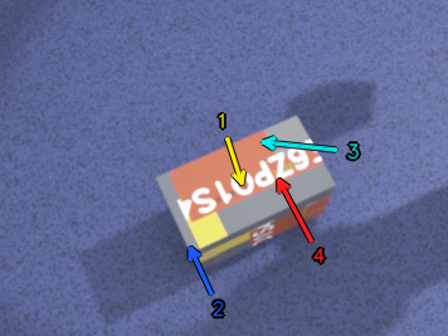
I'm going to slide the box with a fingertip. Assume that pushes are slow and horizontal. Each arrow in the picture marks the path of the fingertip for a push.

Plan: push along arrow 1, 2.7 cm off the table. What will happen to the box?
It slides along with almost no turn.
